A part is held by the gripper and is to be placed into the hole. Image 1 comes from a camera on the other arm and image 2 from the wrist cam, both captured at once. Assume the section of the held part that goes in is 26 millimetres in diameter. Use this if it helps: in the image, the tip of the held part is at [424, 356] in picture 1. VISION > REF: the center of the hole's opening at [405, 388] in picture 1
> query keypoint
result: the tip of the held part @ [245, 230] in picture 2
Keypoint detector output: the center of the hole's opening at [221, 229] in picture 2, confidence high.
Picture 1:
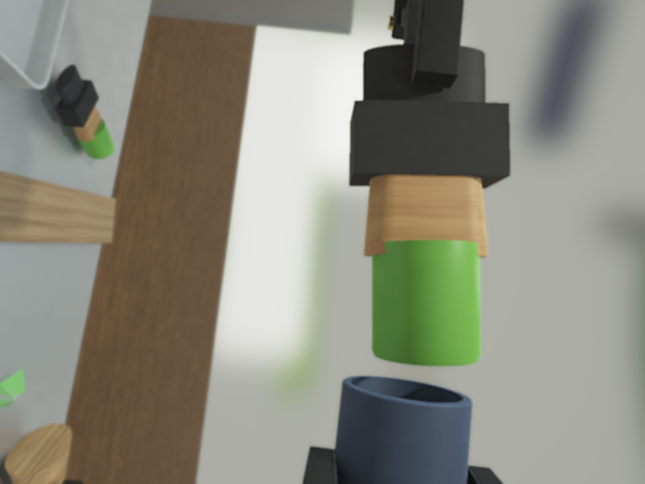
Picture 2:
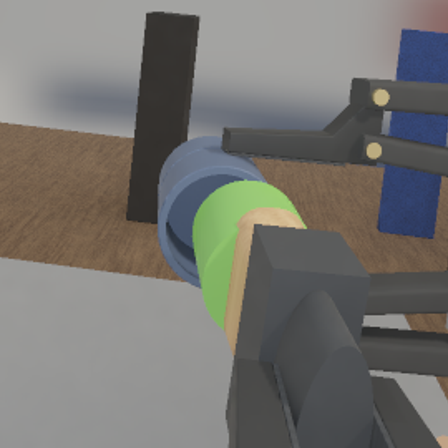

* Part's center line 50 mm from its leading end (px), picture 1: [424, 156]
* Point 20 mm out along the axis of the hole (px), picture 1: [412, 309]
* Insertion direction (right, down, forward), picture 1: [-0.12, 0.98, -0.13]
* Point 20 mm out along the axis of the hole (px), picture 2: [228, 254]
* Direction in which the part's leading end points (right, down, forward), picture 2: [-0.06, -0.15, 0.99]
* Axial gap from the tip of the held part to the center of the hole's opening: 8.9 mm
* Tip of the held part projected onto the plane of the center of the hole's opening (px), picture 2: [241, 220]
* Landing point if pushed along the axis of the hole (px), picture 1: [421, 393]

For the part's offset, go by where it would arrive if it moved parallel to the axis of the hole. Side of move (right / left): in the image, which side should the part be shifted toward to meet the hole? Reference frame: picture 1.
Left

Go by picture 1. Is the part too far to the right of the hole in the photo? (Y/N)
Y

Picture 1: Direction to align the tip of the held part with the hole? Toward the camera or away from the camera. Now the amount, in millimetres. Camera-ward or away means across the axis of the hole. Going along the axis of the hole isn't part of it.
Away, 4.0 mm

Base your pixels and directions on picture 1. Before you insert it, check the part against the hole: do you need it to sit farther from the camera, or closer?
Farther

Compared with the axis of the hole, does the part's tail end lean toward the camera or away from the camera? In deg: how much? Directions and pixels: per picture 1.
Toward, 4 degrees

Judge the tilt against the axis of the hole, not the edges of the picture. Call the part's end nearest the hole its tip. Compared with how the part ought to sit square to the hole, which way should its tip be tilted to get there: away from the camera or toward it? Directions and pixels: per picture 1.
Toward it
